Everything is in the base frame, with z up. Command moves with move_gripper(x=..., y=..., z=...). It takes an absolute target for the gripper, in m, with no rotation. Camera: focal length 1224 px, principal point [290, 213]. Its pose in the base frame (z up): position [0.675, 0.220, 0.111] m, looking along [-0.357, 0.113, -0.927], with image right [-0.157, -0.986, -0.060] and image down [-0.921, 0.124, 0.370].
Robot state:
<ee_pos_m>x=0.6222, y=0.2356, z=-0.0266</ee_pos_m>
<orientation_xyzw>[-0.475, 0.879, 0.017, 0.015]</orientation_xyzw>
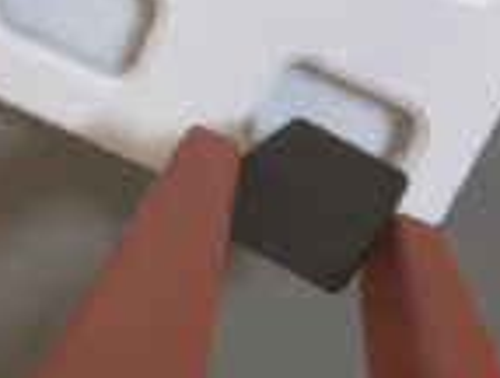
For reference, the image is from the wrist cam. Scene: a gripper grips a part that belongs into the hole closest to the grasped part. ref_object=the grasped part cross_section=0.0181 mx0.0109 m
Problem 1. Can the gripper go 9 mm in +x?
move_gripper(x=0.6312, y=0.2356, z=-0.0266)

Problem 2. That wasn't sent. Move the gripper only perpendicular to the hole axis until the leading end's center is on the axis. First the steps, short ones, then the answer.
Now at x=0.6222, y=0.2356, z=-0.0266
Move by x=0.0023, y=0.0000, z=0.0000
x: 0.6222 + 0.0023 = 0.6245
y: 0.2356 + 0.0000 = 0.2356
z: -0.0266 + 0.0000 = -0.0266
Answer: move_gripper(x=0.6245, y=0.2356, z=-0.0266)
